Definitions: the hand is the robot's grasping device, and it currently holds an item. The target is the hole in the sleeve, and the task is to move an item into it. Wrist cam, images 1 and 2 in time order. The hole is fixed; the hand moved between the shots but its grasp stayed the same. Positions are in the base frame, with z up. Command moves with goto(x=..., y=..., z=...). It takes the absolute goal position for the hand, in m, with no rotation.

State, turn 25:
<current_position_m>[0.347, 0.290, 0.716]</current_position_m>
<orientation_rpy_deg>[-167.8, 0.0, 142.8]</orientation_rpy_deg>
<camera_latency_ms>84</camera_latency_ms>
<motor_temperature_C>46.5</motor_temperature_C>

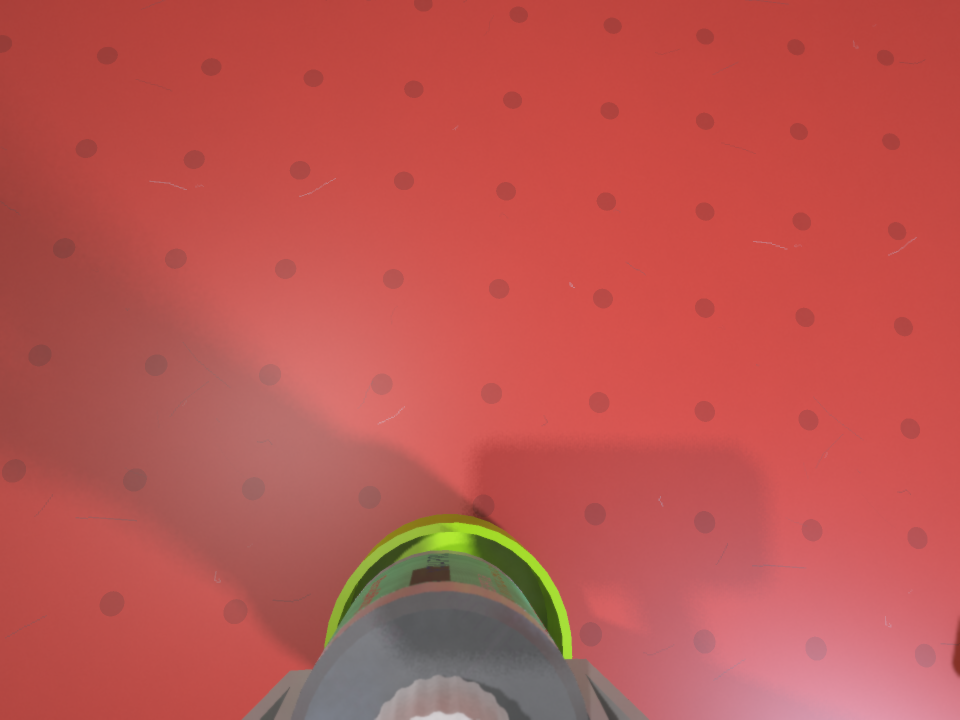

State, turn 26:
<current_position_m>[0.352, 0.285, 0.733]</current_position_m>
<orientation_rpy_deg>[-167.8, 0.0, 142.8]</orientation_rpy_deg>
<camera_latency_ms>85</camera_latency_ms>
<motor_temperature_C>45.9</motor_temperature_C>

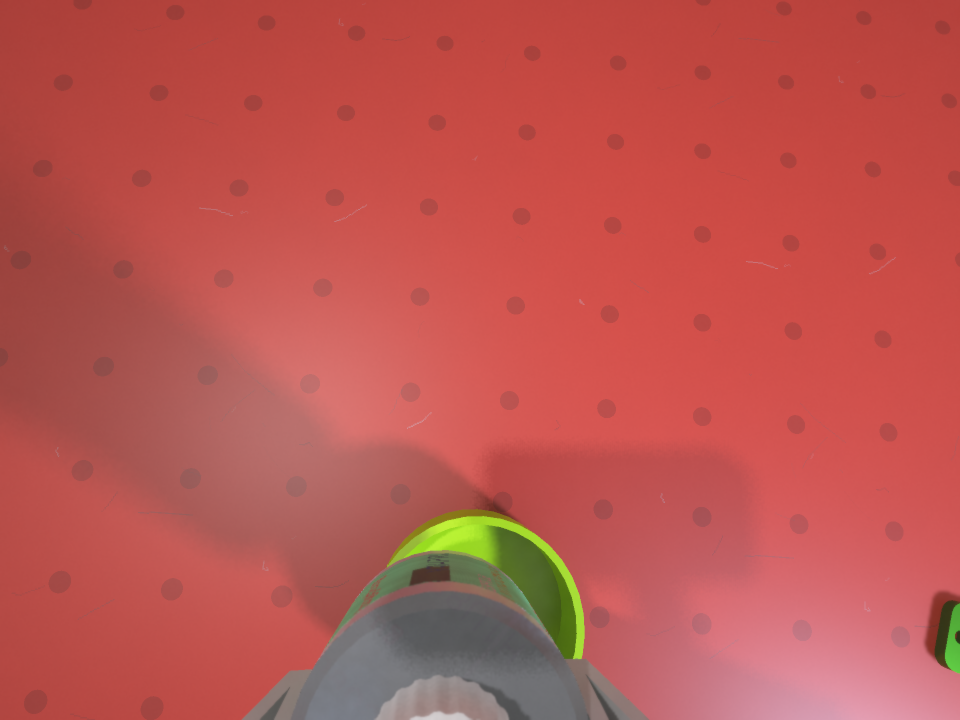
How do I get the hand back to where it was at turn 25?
goto(x=0.347, y=0.290, z=0.716)
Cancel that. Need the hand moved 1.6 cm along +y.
goto(x=0.352, y=0.301, z=0.733)
